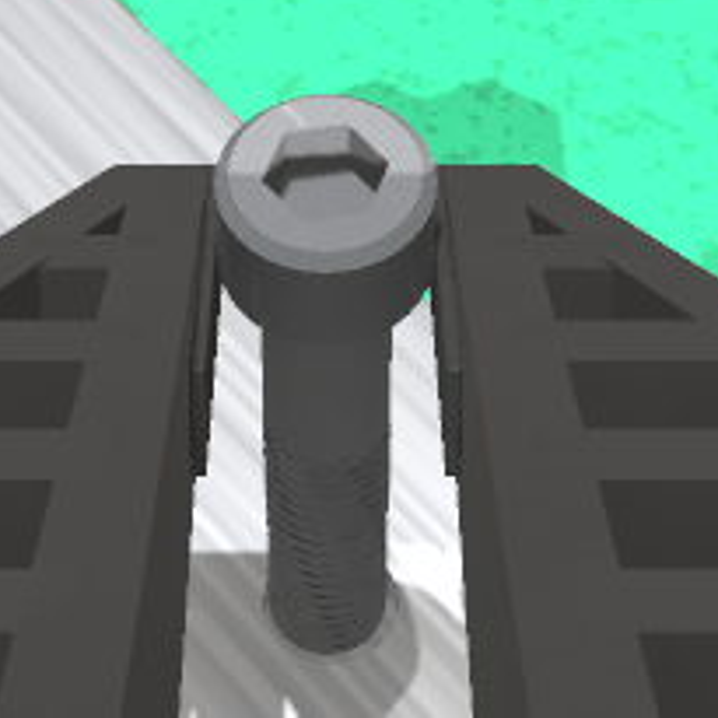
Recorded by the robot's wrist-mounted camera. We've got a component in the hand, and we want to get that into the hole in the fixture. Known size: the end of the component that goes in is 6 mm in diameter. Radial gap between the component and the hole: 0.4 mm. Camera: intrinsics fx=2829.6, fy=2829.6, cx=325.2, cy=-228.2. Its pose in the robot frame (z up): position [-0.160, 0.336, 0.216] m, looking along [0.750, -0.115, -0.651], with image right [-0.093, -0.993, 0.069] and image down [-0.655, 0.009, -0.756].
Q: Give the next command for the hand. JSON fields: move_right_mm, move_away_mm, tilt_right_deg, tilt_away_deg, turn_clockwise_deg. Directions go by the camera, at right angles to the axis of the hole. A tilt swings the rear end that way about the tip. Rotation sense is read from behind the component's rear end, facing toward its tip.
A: {"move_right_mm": 0.2, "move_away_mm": 0.2, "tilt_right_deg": 0, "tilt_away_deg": 0, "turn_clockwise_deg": 0}
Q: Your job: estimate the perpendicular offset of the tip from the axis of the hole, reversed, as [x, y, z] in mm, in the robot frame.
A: [0.2, -0.2, 0.0]
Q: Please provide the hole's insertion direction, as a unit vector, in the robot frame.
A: [0.05, -0.08, -1.00]
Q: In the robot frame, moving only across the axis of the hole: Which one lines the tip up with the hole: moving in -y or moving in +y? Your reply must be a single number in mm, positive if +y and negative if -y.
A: -0.2
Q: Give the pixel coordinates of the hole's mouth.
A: (330, 601)
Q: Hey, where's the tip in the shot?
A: (327, 603)
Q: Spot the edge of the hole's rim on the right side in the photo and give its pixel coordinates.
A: (398, 601)
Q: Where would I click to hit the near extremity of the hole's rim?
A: (331, 663)
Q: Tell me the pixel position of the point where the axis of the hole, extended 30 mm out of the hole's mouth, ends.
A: (331, 240)
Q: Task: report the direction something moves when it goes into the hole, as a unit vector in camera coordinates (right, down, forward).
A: [0.00, 0.72, 0.70]
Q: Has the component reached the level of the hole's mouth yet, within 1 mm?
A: yes
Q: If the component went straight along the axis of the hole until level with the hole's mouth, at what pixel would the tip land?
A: (327, 604)
